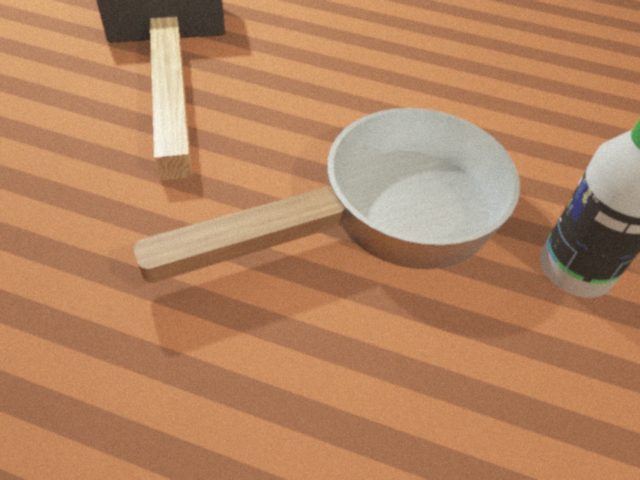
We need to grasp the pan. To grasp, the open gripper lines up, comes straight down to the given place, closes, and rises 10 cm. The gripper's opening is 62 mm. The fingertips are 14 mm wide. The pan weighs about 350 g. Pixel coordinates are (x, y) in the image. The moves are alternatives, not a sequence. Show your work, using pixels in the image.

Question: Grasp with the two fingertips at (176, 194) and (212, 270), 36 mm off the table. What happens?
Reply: Way in: clear.
Between the pads: nothing. They close 5 mm short of it.
Answer: The fingers miss it, and close on air.

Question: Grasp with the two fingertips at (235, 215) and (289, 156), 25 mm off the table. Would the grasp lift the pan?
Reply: Way in: a finger hits the pan at (239, 217).
Answer: No
